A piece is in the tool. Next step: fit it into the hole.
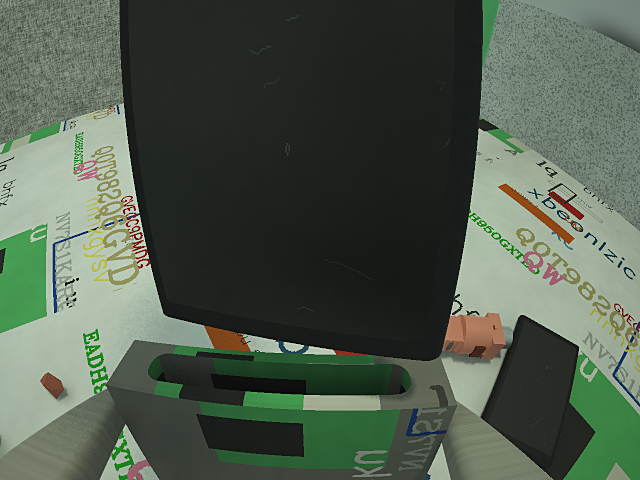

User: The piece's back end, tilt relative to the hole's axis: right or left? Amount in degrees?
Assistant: left, 1°
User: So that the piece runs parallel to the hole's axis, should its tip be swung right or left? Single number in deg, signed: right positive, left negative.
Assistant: -1
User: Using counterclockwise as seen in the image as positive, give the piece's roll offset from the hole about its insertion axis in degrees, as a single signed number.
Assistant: -13
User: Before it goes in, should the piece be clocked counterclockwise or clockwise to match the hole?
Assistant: counterclockwise
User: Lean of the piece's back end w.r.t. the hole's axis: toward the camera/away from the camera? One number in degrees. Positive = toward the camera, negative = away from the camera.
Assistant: 1
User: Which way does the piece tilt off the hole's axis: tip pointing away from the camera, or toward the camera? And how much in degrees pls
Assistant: away, 1°
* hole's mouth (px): (274,377)
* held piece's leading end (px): (289,328)
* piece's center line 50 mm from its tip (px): (276,81)
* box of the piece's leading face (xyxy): [163, 297, 441, 361]
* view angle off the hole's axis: 44°
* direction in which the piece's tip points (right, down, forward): [0.01, 0.91, 0.41]
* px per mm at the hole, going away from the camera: 2.9
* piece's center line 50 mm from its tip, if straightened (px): (283,81)
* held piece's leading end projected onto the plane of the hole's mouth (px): (291,376)
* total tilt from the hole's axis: 1°
